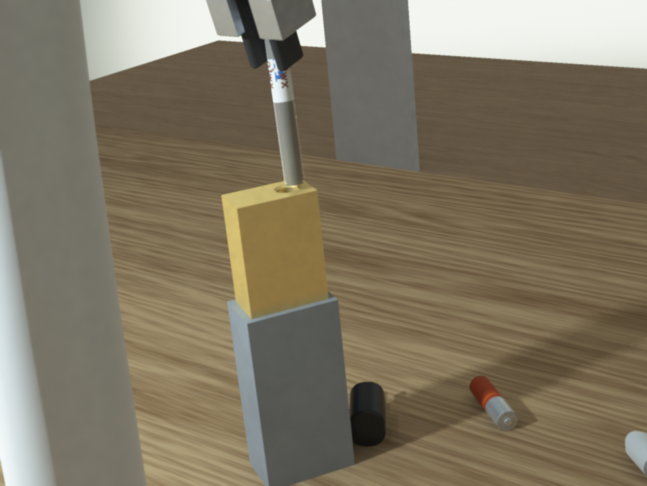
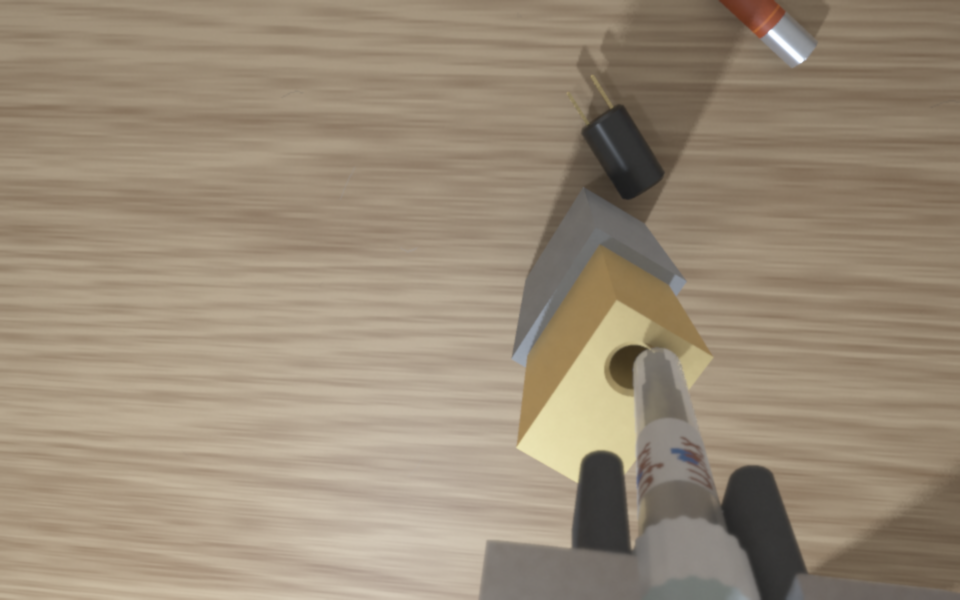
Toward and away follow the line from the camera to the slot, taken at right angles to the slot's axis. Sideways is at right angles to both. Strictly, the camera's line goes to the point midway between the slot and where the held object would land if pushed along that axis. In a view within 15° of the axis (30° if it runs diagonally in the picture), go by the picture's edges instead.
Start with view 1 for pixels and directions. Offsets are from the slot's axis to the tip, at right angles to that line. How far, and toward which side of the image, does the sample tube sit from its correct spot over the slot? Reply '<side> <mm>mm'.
right 4.7mm
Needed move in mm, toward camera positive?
-2.3 mm
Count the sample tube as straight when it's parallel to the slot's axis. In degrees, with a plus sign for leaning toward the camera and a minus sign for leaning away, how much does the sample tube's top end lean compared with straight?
-8°
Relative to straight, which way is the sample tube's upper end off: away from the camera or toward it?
Its upper end is off away from the camera.
